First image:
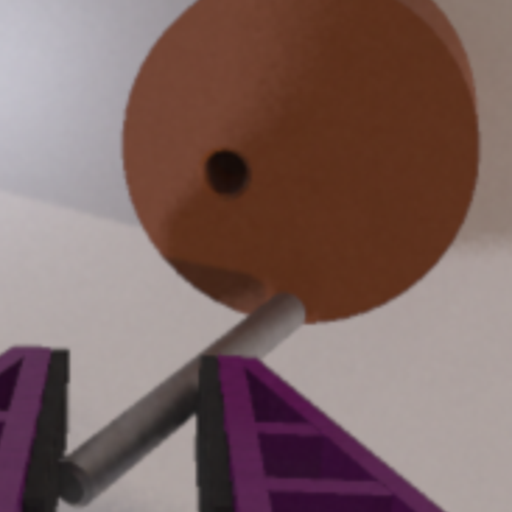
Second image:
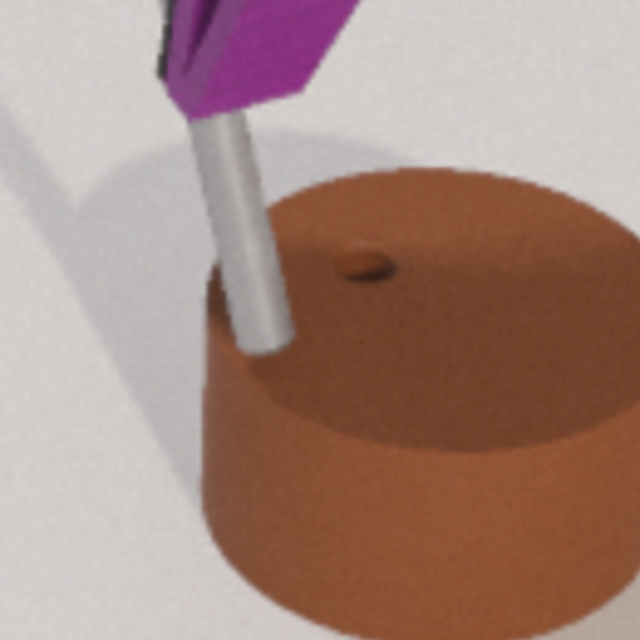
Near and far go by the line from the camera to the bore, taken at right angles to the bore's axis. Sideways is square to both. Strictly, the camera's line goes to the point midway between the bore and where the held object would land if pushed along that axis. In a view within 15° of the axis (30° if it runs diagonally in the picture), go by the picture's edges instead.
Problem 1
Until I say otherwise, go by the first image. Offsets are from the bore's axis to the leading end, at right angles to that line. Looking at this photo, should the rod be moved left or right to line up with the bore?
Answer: It should be moved left.
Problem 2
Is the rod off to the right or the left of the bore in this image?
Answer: The right
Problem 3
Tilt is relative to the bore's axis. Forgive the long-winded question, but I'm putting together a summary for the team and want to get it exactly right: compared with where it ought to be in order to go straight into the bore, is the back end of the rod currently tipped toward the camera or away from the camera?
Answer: Away
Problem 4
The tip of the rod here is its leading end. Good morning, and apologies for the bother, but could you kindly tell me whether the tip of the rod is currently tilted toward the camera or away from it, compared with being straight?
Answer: Toward
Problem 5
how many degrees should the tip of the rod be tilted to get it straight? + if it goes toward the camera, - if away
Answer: -10°
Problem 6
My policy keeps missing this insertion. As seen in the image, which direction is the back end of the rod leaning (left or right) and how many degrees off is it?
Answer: Left, 17 degrees
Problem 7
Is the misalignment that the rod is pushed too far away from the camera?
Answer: Yes
